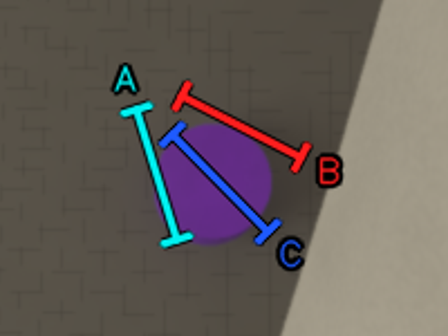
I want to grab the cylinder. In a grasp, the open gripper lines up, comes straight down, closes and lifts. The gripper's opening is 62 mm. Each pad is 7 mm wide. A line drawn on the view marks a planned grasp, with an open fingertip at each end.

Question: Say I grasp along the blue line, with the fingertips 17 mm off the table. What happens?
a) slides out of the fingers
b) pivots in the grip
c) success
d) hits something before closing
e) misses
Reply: c
